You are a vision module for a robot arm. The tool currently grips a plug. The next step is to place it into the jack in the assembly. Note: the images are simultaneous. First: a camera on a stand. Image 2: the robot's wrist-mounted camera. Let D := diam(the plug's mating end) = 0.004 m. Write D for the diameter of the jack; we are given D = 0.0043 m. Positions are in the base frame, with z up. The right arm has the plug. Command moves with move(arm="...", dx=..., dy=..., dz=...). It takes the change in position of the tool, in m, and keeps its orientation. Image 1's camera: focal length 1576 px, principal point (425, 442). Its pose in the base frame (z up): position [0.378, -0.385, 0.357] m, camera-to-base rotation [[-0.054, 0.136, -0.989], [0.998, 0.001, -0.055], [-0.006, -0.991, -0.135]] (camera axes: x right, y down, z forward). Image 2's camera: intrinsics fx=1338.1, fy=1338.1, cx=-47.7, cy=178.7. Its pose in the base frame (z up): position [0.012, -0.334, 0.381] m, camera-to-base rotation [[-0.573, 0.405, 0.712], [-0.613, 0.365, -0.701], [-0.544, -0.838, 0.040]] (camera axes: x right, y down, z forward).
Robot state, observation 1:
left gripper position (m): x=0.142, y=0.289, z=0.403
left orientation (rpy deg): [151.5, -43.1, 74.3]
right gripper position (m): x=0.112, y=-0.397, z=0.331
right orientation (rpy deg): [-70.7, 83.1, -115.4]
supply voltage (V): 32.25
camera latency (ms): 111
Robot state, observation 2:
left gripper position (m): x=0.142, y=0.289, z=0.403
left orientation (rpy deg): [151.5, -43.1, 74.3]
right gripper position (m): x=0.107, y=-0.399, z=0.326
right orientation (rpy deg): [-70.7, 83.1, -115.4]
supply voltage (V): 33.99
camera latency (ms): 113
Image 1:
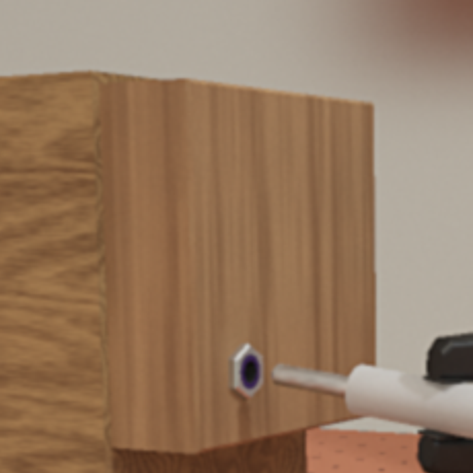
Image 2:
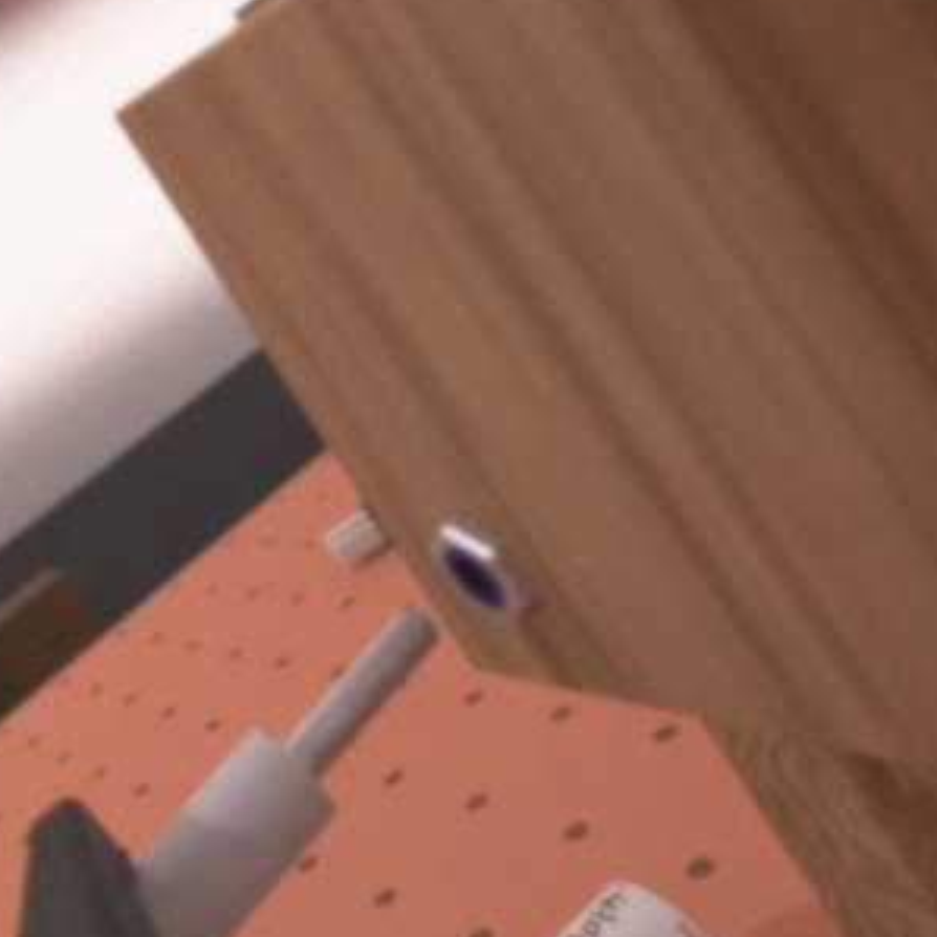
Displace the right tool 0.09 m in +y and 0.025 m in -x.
move(arm="right", dx=-0.025, dy=0.090, dz=0.000)

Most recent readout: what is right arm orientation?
[-70.7, 83.1, -115.4]

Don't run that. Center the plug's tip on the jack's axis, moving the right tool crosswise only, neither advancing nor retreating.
move(arm="right", dx=-0.001, dy=0.000, dz=0.000)
